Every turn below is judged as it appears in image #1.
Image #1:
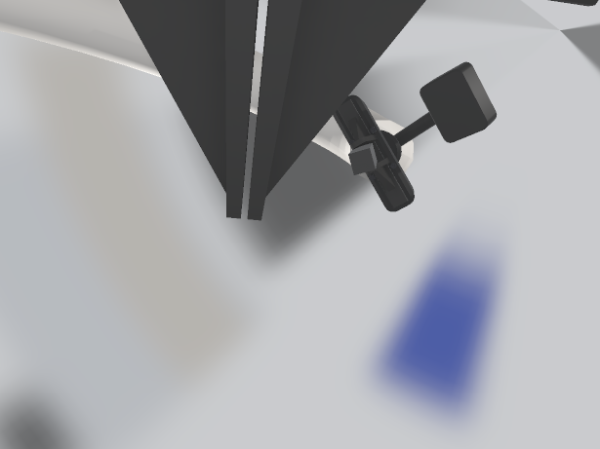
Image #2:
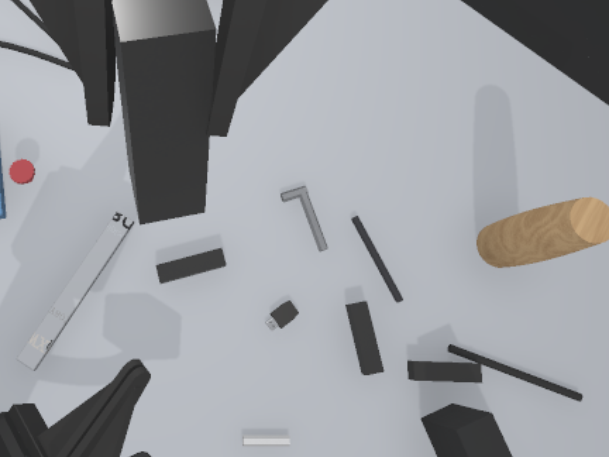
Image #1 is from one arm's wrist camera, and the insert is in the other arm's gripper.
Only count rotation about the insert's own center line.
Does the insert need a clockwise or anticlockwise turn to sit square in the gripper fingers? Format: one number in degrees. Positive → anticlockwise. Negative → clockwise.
+15
